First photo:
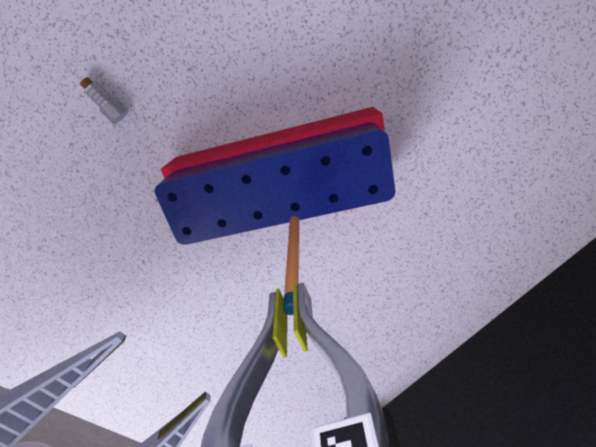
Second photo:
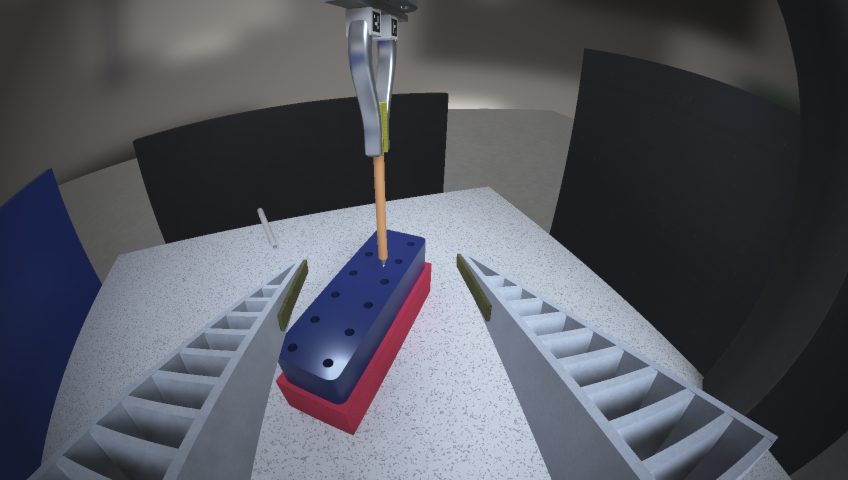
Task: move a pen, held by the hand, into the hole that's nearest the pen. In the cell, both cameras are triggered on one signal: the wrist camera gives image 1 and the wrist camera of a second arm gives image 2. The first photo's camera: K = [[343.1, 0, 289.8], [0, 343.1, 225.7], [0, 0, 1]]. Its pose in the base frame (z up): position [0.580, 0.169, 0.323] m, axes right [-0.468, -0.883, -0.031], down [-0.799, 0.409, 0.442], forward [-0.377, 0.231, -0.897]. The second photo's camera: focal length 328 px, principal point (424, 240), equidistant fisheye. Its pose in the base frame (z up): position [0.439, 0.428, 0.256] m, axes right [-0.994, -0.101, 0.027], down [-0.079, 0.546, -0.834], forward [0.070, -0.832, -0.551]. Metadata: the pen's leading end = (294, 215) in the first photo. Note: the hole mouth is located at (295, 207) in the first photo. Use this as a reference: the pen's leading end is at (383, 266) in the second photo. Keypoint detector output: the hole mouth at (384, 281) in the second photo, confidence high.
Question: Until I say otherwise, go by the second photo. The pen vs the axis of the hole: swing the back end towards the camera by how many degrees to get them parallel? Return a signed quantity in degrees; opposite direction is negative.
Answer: 0
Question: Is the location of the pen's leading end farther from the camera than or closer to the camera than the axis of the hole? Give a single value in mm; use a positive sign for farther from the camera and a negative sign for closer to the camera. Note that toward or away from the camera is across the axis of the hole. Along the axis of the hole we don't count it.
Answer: +0.1
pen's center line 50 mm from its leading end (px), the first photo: (293, 249)
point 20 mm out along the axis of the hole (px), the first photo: (294, 217)
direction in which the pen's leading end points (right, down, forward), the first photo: [0.03, -0.44, 0.90]
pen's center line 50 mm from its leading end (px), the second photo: (380, 212)
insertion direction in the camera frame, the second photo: [-0.03, 0.83, 0.55]
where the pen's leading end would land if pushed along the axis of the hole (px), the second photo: (384, 281)
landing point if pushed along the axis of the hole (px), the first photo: (295, 206)
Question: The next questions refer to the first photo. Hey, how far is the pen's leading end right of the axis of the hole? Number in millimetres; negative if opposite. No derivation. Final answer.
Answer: +0.1
